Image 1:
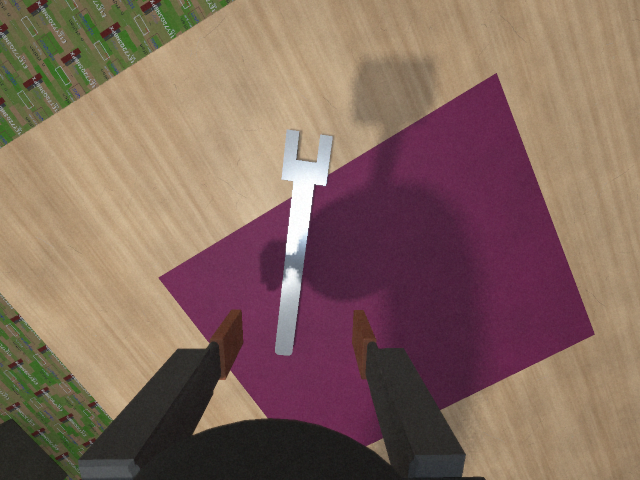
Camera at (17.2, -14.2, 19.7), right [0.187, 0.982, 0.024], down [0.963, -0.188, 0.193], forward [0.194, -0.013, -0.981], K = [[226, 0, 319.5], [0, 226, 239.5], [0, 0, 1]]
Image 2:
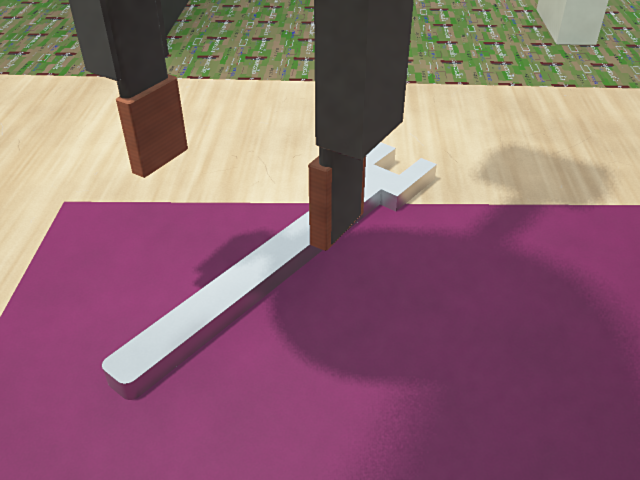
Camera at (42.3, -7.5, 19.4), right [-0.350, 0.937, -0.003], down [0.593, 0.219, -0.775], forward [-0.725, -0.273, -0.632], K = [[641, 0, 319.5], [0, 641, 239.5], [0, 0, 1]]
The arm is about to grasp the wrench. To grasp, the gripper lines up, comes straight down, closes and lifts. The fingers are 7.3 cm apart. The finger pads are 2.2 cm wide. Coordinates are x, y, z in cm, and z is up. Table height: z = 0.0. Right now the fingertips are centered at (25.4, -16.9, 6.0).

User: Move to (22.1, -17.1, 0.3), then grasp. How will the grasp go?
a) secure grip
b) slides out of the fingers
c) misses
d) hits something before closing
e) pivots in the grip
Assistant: a

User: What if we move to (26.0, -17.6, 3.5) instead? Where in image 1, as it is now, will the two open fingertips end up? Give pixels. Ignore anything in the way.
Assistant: (245, 316) and (339, 317)

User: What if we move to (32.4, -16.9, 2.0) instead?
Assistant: (276, 369) and (357, 369)

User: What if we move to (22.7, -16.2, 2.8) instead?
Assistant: (255, 270) and (349, 271)

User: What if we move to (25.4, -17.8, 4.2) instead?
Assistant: (238, 315) and (336, 315)

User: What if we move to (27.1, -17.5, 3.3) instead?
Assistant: (251, 326) and (342, 326)

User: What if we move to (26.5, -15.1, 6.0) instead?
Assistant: (272, 336) and (380, 336)

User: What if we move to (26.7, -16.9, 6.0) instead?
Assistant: (247, 343) and (355, 343)
